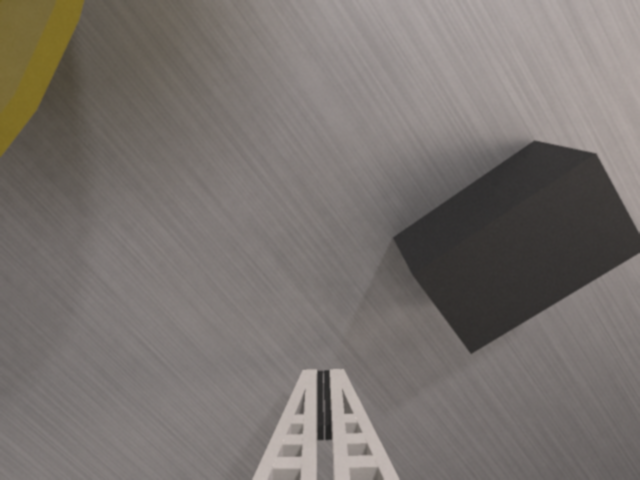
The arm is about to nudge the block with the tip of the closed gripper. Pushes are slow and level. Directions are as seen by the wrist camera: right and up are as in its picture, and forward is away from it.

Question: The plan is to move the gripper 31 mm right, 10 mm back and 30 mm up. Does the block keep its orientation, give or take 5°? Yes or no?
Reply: Yes
